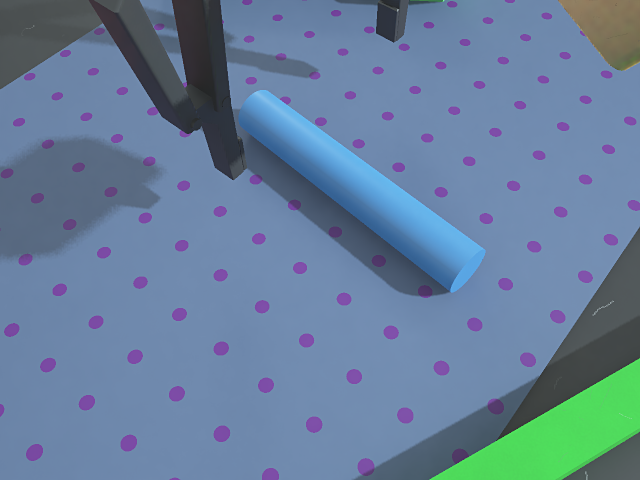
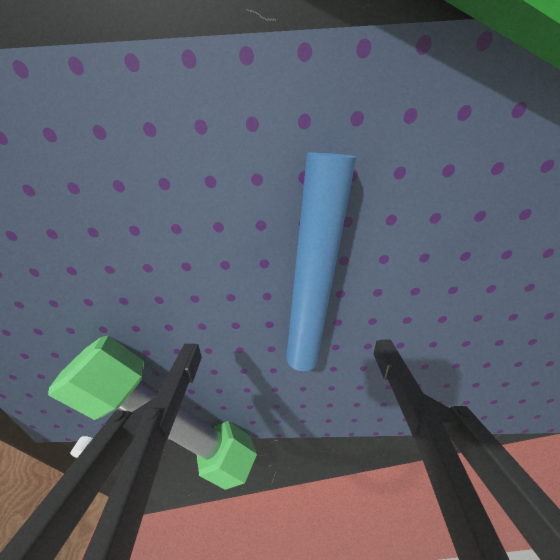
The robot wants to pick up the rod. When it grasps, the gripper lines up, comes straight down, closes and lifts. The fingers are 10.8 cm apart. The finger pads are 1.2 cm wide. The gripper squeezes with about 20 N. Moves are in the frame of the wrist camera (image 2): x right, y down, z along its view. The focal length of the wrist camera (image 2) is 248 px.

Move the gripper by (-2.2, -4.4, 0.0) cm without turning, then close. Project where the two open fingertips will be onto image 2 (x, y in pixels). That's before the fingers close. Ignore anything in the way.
(165, 280) and (339, 276)

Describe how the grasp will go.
It's held firmly, and lifts cleanly.

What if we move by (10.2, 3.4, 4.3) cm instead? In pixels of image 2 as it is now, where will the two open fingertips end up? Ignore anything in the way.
(345, 377) and (483, 375)

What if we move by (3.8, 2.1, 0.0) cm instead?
(261, 383) and (436, 381)

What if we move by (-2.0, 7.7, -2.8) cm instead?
(143, 515) and (354, 514)
